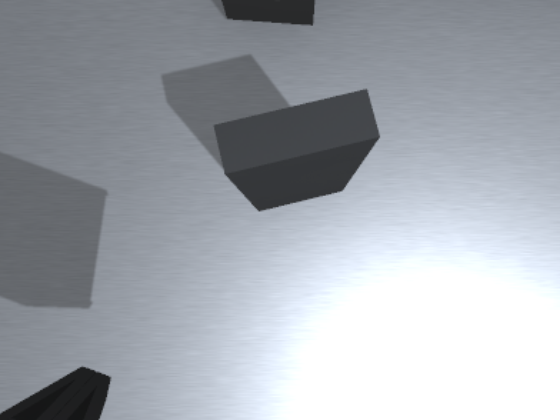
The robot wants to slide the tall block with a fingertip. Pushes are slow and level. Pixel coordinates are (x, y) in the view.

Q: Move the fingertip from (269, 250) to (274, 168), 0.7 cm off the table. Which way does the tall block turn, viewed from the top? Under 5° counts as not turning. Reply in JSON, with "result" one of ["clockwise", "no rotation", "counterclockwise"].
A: {"result": "clockwise"}
